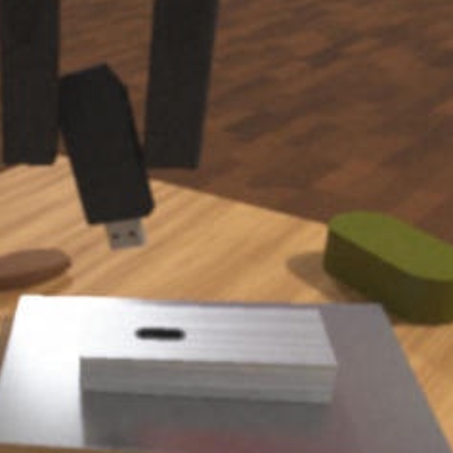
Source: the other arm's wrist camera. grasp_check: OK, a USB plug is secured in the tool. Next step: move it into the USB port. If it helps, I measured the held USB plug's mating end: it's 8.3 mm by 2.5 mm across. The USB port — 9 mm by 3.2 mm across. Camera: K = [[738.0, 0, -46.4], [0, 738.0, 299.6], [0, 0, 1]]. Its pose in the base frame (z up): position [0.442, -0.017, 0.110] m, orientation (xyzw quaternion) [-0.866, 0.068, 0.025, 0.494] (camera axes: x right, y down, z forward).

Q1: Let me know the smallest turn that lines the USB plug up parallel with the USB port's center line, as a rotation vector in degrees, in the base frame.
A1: [10, 12, 0]
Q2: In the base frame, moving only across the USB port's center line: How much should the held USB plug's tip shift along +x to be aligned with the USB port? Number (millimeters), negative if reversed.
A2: 3.5
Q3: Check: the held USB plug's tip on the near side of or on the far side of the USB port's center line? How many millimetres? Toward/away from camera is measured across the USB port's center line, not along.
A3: far side, 10.0 mm
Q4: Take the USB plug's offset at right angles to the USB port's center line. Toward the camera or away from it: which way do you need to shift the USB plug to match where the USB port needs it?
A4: Toward
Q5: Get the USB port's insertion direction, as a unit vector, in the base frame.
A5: [0.00, 0.00, -1.00]
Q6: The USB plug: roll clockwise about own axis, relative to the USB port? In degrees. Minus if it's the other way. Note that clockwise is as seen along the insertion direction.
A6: 12.9
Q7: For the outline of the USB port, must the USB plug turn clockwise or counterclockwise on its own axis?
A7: counterclockwise
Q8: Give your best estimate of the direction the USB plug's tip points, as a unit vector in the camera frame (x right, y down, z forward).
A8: [0.32, 0.88, 0.35]
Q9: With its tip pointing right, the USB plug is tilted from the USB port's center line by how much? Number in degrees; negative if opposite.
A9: 14.0
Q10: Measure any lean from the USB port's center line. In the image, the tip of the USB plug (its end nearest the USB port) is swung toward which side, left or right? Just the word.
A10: right
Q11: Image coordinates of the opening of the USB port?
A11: [159, 333]
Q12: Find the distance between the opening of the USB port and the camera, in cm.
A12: 16.8 cm
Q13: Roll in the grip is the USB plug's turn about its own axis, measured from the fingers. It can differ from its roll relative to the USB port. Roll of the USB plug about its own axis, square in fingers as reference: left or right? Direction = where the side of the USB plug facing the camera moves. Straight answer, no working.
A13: left
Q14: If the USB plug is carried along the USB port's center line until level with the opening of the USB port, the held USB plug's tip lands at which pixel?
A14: [128, 308]
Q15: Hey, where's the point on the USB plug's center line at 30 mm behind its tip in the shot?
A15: [94, 115]
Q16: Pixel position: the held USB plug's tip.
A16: [128, 246]
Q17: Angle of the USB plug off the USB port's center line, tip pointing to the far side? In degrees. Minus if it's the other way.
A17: -5.7
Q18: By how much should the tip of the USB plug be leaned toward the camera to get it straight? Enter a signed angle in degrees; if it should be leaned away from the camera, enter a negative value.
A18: -5.7°
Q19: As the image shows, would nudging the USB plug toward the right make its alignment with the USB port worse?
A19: No
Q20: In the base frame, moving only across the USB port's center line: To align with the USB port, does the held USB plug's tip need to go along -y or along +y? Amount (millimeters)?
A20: -y, 11.7 mm
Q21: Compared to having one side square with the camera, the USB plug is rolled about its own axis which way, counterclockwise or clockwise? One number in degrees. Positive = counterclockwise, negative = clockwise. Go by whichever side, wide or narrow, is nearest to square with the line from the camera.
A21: -20.0
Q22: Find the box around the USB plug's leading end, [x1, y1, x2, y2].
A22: [110, 242, 147, 250]
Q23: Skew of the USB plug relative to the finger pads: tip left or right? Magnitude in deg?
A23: right, 16.9°
